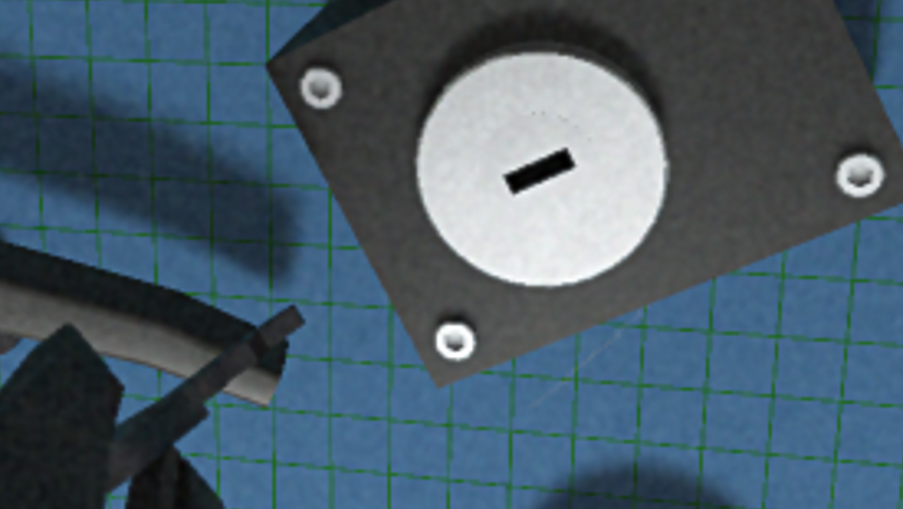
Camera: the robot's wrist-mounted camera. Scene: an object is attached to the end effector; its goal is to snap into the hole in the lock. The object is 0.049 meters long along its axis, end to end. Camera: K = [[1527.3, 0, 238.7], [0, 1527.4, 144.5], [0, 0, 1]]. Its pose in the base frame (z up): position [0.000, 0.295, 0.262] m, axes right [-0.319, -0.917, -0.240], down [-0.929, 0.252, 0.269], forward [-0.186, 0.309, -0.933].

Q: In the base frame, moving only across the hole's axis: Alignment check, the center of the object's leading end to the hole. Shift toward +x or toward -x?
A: +x

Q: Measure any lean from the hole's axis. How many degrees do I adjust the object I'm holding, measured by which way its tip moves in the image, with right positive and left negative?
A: -16°

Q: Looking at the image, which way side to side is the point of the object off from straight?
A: Right

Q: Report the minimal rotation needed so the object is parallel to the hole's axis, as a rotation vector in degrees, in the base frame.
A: [18, -3, 0]

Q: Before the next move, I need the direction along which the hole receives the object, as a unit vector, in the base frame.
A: [0.00, 0.00, -1.00]

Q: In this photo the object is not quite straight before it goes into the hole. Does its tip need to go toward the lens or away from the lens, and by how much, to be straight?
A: Away from the lens, 9°

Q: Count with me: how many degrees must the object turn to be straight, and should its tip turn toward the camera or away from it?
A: 9 degrees, away from the camera.

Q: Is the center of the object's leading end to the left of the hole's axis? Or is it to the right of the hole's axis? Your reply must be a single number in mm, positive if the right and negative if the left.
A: -20.5

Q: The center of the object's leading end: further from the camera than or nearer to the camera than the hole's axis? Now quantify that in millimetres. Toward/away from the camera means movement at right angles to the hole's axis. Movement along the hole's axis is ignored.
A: Further, 24.4 mm

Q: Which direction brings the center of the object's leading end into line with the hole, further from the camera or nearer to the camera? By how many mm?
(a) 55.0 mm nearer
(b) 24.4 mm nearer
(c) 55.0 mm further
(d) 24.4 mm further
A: b
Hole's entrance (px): (539, 171)
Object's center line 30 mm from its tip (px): (147, 428)
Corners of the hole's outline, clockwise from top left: (501, 175), (566, 146), (577, 167), (512, 195)
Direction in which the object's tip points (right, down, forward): [0.53, -0.29, 0.80]
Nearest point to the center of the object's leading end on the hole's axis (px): (533, 200)
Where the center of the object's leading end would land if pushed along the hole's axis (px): (311, 282)
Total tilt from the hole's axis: 18 degrees
